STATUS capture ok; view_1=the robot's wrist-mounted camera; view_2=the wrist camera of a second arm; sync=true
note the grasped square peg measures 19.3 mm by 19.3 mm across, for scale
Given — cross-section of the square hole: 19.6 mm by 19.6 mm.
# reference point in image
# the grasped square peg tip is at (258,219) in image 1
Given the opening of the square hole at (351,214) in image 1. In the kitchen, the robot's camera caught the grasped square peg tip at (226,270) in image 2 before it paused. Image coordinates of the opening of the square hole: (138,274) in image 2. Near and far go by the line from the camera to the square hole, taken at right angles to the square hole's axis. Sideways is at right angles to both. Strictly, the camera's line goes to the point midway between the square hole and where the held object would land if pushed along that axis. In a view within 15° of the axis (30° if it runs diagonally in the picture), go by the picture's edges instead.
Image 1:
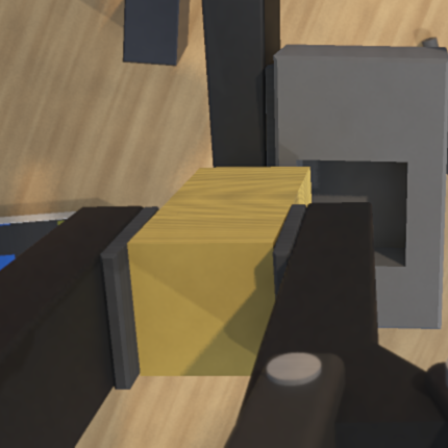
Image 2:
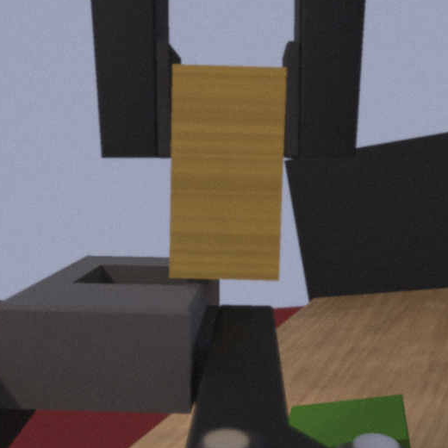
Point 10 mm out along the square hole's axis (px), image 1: (347,233)
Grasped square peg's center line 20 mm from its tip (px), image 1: (232,263)
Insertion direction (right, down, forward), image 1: [0.02, -0.23, 0.97]
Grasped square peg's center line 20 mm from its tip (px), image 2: (229,163)
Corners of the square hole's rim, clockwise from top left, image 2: (71,282), (100,264), (196,266), (183,285)
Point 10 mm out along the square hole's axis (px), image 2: (138,221)
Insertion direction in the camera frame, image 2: [-0.01, 0.99, 0.12]
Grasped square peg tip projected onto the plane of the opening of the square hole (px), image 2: (226,275)
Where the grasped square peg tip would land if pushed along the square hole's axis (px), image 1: (259,217)
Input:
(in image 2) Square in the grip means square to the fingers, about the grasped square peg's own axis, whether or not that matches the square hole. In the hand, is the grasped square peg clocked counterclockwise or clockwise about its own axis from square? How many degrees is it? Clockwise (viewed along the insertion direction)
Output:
0.0°
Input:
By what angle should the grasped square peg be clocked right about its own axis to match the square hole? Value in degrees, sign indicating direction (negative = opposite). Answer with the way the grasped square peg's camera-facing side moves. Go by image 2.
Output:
-2.0
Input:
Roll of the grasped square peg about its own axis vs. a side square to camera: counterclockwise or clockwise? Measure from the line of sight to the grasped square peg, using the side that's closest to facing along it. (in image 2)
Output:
Clockwise
